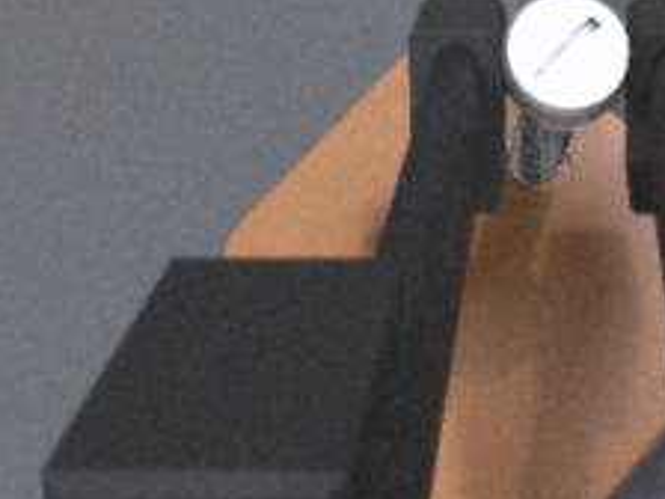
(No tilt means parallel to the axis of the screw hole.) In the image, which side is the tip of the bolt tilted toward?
Left
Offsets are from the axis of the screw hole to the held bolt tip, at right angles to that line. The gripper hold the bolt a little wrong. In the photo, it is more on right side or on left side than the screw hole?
Left side
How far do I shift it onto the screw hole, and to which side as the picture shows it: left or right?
0.7 mm to the right
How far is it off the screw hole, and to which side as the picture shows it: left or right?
0.7 mm to the left
